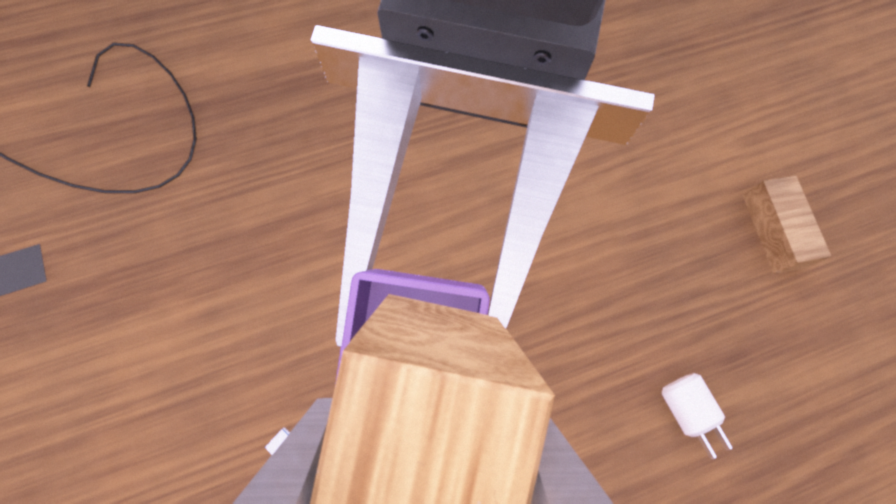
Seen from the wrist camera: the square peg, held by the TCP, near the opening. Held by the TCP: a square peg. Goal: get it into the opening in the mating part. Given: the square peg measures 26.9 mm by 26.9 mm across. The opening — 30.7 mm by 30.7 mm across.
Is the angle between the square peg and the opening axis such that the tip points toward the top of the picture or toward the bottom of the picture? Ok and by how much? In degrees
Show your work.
Tip at (431, 358)
50 mm back along its center line: (428, 433)
If it were straight, that would be at (409, 422)
The difference has a component of 11.4 px toward the bottom of the picture
At about 6.57 px/mm, that's 11.4 / 6.57 = 1.7 mm
Its rear end leans asin(1.7 / 50) = 2° that way, so its tip points toward the top of the picture
=> 2° up
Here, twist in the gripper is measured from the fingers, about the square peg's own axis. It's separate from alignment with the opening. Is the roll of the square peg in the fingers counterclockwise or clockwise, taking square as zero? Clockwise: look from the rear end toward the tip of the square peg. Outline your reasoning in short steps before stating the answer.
Across its tip, its midline runs from (380, 348) to (482, 369)
Square in the fingers, that would run from (379, 359) to (483, 358)
So it's rolled about 12° clockwise
=> Clockwise
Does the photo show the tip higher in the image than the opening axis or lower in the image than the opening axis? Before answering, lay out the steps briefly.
Tip at (431, 358), opening at (410, 350)
Gap along the axis ≈ 1.2 mm
Pushed straight in, it lands at (431, 357)
Its miss has a component of 7.7 px toward the bottom of the picture
Scale that way ≈ 4.06 px/mm
Offset = 7.7 / 4.06 = 1.9 mm
=> Lower
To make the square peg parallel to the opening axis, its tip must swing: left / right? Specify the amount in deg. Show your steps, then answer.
Tip at (431, 358)
50 mm back along its center line: (428, 433)
If it were straight, that would be at (409, 422)
The difference has a component of 19.1 px right
At about 6.55 px/mm, that's 19.1 / 6.55 = 2.9 mm
Its rear end leans asin(2.9 / 50) = 3° that way, so its tip points left
=> 3° right
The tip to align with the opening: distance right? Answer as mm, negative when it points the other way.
-5.2
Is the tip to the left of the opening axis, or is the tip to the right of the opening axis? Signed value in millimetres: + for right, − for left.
5.2
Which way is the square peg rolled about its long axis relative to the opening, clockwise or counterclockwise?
Clockwise
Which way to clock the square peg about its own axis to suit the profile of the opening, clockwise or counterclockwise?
Counterclockwise
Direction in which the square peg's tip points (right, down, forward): [-0.02, -0.03, 1.00]
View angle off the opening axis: 12°
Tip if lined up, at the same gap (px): (410, 351)
